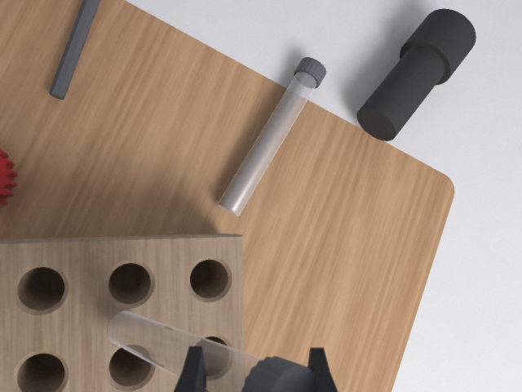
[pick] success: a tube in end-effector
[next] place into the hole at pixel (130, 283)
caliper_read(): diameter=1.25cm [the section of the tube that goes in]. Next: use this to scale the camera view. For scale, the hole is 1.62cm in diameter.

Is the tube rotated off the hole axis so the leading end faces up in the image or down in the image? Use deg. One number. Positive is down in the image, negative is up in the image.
0

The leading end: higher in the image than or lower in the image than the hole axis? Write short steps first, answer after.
Leading end at (122, 327), hole at (130, 283)
Gap along the axis ≈ 8.0 mm
Pushed straight in, it lands at (122, 323)
Its miss has a component of 38.9 px down in the image
Scale that way ≈ 2.57 px/mm
Offset = 38.9 / 2.57 = 15.1 mm
Final answer: Lower

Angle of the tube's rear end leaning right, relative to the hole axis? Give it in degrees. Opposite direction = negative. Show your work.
Leading end at (122, 327)
50 mm back along its center line: (190, 357)
If it were straight, that would be at (125, 367)
The difference has a component of 66.3 px right
At about 3.69 px/mm, that's 66.3 / 3.69 = 18.0 mm
Its rear end leans asin(18.0 / 50) = 21° that way, so its leading end points left
Final answer: 21

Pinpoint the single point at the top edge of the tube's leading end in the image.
(122, 312)

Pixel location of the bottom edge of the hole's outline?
(129, 304)

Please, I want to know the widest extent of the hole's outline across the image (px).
43 px

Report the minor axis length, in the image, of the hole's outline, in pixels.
40 px

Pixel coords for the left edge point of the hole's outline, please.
(108, 284)

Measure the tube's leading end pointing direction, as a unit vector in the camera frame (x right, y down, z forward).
[-0.63, 0.05, 0.78]

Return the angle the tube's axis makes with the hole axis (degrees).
21 degrees
